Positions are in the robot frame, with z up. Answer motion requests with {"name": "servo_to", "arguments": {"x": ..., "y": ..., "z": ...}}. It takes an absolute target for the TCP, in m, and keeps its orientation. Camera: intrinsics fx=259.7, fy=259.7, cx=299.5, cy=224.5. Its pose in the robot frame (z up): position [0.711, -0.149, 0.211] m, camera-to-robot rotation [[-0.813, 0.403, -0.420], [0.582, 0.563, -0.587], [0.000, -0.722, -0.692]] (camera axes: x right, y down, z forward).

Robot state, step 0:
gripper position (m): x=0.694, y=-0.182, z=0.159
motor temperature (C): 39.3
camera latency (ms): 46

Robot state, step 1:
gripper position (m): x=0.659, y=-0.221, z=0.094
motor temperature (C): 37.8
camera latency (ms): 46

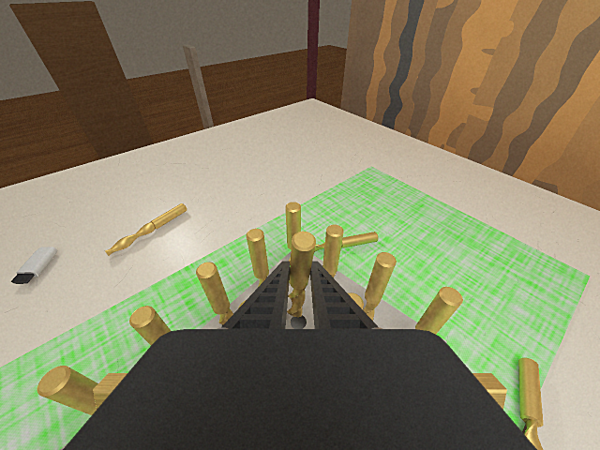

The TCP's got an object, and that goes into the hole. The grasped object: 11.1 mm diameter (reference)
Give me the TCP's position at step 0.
x=0.694, y=-0.182, z=0.159
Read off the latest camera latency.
46 ms
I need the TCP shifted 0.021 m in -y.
{"name": "servo_to", "arguments": {"x": 0.659, "y": -0.242, "z": 0.094}}
